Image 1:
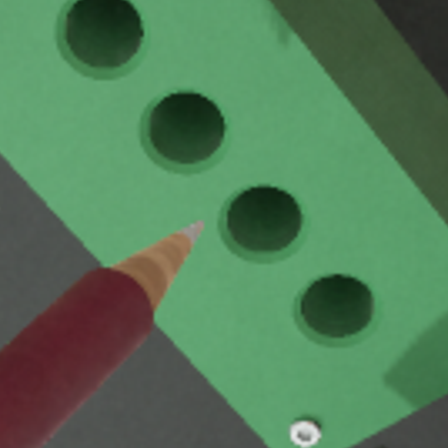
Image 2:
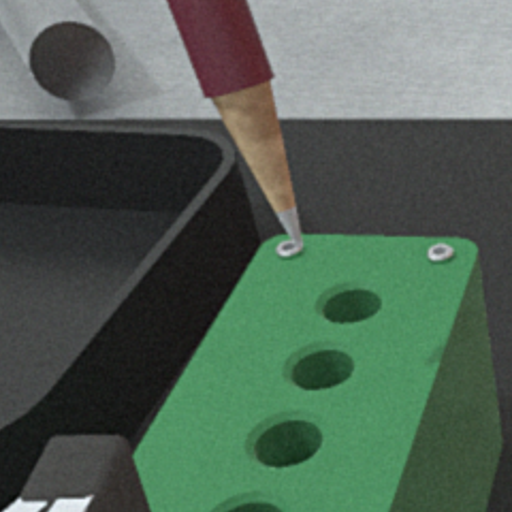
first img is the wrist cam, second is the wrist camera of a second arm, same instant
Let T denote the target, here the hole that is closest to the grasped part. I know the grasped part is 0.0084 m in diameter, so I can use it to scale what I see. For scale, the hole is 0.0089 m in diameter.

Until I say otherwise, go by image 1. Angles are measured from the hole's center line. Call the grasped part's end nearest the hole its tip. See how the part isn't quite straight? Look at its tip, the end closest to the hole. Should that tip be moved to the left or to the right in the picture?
Left
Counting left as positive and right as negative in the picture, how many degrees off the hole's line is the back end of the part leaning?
19°
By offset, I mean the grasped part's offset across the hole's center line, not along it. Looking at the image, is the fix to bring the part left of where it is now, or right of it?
The fix is to bring it left.
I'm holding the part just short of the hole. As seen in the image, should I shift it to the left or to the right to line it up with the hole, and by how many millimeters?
To the left, 3.9 mm
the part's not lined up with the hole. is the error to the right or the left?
to the right
